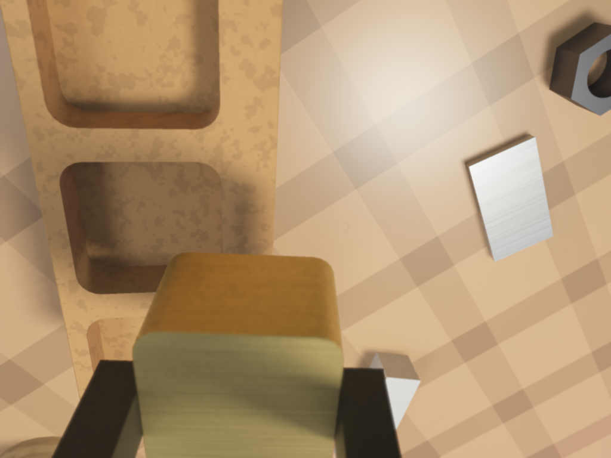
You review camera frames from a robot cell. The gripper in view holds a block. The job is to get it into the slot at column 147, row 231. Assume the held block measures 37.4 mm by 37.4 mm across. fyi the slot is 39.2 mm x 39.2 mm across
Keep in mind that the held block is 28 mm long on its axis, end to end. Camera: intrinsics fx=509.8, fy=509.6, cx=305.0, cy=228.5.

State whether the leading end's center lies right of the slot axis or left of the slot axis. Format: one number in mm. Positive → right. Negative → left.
26.3
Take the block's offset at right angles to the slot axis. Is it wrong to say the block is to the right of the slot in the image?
No
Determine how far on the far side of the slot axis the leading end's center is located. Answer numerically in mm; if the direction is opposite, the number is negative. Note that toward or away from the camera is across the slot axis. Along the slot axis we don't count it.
8.4
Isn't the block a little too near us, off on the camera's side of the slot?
No
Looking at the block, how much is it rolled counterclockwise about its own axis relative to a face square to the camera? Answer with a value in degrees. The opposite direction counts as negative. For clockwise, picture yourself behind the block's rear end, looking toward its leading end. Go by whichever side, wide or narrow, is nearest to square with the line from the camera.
5.7
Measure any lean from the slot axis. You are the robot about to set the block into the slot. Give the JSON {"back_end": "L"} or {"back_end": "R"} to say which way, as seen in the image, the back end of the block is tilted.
{"back_end": "L"}
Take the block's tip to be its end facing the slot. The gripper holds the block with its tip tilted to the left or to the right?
The tip is tilted to the right.
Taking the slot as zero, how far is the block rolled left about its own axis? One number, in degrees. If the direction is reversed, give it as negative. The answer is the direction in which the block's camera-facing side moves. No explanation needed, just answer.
0.5
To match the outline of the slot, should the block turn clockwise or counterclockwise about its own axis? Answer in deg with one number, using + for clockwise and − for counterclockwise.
0.5
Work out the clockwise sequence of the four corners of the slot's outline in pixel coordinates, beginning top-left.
(55, 161), (221, 162), (223, 289), (79, 295)
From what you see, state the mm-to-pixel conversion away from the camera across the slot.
3.3
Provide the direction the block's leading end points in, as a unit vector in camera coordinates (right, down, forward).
[-0.01, -0.46, 0.89]
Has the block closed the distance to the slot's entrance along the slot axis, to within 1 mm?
no
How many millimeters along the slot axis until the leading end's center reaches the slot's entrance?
27.1 mm
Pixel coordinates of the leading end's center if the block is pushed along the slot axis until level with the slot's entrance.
(244, 261)
